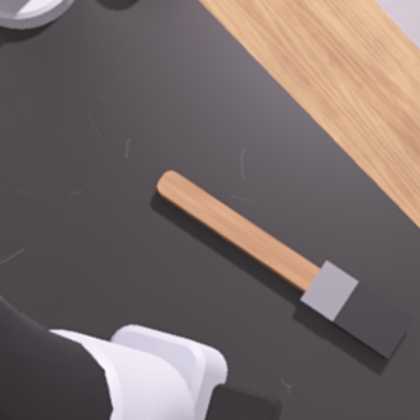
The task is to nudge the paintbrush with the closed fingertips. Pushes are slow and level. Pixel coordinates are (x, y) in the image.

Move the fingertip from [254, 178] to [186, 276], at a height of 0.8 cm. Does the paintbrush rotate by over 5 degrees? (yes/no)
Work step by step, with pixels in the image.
In the image, it goes mostly down.
The center of mass is at [295, 269].
The push's line passes left of the center of mass.
Pushing down, left of the center of mass, turns it counterclockwise.
Answer: yes
